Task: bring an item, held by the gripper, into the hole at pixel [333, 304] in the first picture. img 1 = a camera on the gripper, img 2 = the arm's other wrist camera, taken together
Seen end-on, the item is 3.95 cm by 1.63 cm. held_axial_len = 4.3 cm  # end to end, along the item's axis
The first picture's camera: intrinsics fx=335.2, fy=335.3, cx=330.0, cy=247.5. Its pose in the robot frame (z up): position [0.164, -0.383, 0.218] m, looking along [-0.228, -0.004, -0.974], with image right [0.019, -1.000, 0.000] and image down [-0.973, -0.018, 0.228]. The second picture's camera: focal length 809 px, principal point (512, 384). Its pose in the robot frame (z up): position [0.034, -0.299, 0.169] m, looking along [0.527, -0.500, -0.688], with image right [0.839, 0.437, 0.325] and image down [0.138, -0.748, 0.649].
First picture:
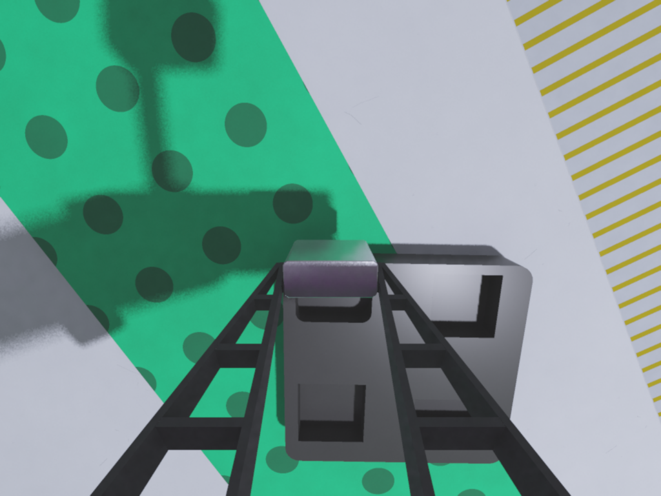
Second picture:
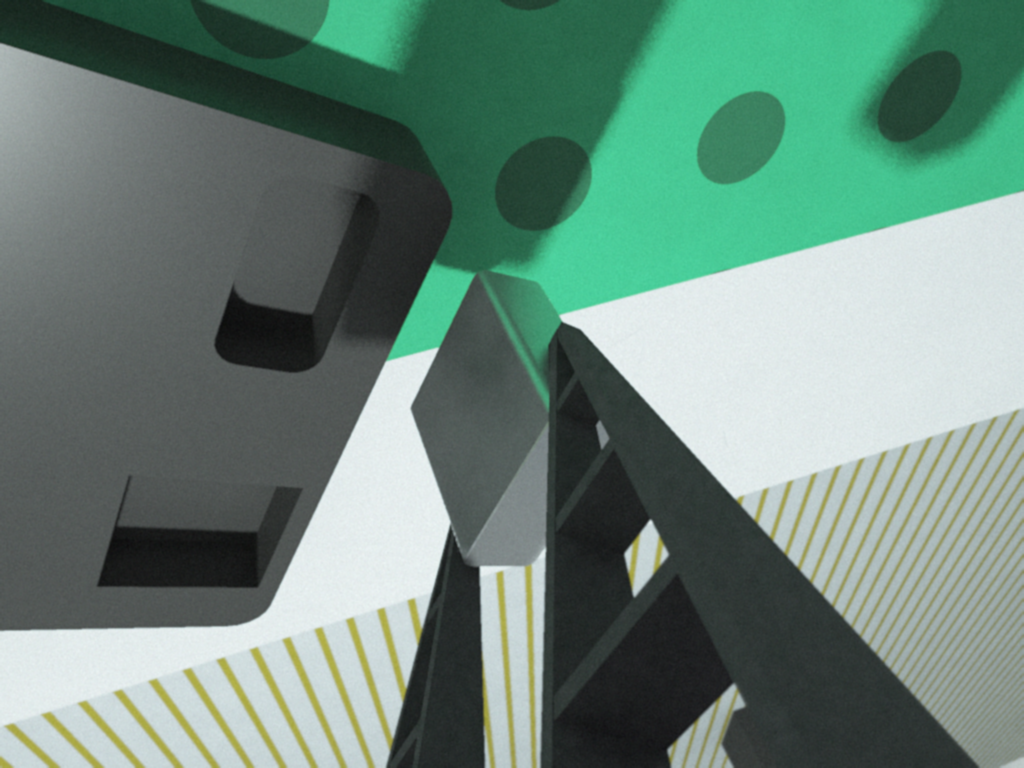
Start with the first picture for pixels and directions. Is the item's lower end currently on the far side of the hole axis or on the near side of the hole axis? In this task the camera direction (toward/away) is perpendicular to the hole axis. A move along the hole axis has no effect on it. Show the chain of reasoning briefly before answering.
The first picture: leading end at (330, 254), hole at (333, 304)
The second picture: leading end at (473, 350), hole at (295, 283)
Let g be the gap along the axis, d the offset away from the first picture's camera, and s the offset to the right in the first picture
s ≈ -1.4 mm
In the first picture it looks -26.9 mm out along the axis: 0.39 g + 0.92 d + 0.01 s = -26.9
In the second picture it looks 21.6 mm out along the axis: 0.57 g - 0.37 d + 0.73 s = 21.6
Solving: g = 16.2 mm, d = -36.1 mm
So: Near side
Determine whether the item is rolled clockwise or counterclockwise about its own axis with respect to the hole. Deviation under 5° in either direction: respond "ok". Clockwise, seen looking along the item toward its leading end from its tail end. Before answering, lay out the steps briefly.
Across its leading end, its midline runs from (294, 254) to (366, 254)
Matched to the hole, that would run from (294, 253) to (366, 255)
So it's rolled about 1° counterclockwise
So: ok
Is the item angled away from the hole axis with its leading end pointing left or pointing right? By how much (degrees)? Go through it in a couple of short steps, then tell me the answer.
Leading end at (330, 254)
30 mm back along its center line: (330, 270)
If it were straight, that would be at (330, 270)
The difference has a component of 0.0 px right
At about 2.19 px/mm, that's 0.0 / 2.19 = 0.0 mm
Its tail end leans asin(0.0 / 30) = 0° that way
So: 0°
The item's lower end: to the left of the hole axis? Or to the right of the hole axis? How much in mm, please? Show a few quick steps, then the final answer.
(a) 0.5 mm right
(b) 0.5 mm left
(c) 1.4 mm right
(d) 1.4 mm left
Leading end at (330, 254), hole at (333, 304)
Gap along the axis ≈ 16.5 mm
Pushed straight in, it lands at (330, 247)
Its miss has a component of 2.4 px left
Scale that way ≈ 1.66 px/mm
Offset = 2.4 / 1.66 = 1.4 mm
So: d
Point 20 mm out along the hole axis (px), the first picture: (334, 318)
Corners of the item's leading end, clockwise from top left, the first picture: (293, 239), (367, 239), (366, 268), (294, 268)
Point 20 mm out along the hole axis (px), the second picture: (310, 342)
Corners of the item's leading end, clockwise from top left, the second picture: (477, 267), (544, 282), (470, 420), (406, 413)
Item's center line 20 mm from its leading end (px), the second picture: (502, 412)
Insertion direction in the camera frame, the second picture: [-0.32, -0.65, 0.69]
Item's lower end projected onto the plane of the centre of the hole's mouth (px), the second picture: (452, 305)
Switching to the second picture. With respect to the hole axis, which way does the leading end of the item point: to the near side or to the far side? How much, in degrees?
0°
